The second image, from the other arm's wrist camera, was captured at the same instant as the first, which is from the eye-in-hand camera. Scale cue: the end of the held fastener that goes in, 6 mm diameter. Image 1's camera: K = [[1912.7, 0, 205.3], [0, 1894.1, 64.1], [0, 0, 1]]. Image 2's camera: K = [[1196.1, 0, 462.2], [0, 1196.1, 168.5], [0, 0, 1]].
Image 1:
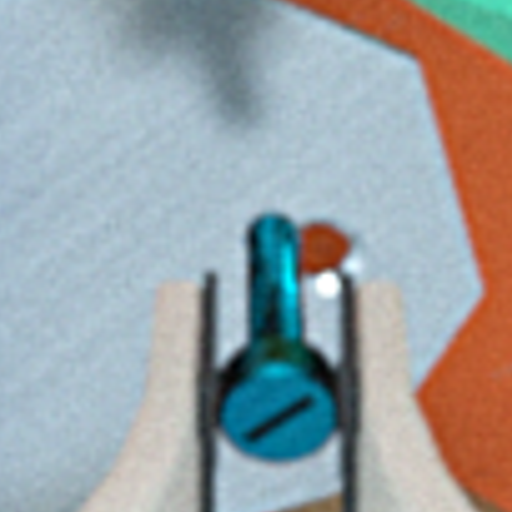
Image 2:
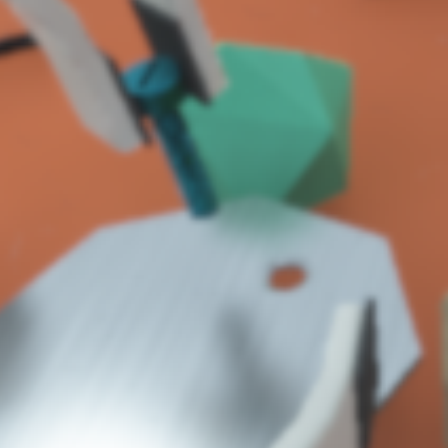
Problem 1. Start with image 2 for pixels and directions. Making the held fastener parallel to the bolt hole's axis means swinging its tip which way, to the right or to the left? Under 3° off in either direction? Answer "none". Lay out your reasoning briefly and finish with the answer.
Tip at (205,210)
30 mm back along its center line: (152,83)
If it were straight, that would be at (168,76)
The difference has a component of 17.5 px to the left
At about 5.94 px/mm, that's 17.5 / 5.94 = 2.9 mm
Its back end leans asin(2.9 / 30) = 6° that way, so its tip points to the right
So: left
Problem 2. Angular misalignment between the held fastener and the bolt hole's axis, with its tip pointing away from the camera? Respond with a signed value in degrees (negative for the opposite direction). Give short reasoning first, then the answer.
If it were straight, the held fastener would be seen about 54° from end-on
It's seen about 52° from end-on
Its back end leans 54 - 52 = 2° nearer to the camera, so its tip points further from the camera
So: 2
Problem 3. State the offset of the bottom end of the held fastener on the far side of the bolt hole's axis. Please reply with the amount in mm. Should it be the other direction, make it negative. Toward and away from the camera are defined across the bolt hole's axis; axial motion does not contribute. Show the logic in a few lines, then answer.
Image 2: tip at (205,210), bolt hole at (286,273)
Image 1: tip at (272,233), bolt hole at (320,255)
Let g be the gap along the axis, d the offset away from image 2's camera, and s the offset to the right in image 2
s ≈ -11.8 mm
In image 2 it looks 15.0 mm out along the axis: 0.77 g + 0.64 d + 0.02 s = 15.0
In image 1 it looks -3.6 mm out along the axis: 0.56 g - 0.64 d + 0.52 s = -3.6
Solving: g = 13.4 mm, d = 7.7 mm
So: 7.7
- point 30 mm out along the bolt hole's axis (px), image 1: (363,415)
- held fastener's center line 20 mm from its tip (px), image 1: (276,342)
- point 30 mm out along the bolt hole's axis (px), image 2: (257,146)
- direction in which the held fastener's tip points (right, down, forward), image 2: [0.17, 0.75, 0.64]
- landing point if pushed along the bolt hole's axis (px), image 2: (219,264)
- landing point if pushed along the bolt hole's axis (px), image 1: (257,170)
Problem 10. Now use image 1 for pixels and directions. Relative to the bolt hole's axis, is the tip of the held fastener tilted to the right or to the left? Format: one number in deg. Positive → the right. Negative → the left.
6
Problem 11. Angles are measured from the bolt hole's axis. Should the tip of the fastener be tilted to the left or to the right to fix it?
The tip should be tilted to the left.
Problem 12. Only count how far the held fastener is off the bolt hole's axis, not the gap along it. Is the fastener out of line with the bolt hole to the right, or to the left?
left
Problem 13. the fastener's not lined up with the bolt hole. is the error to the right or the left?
to the left
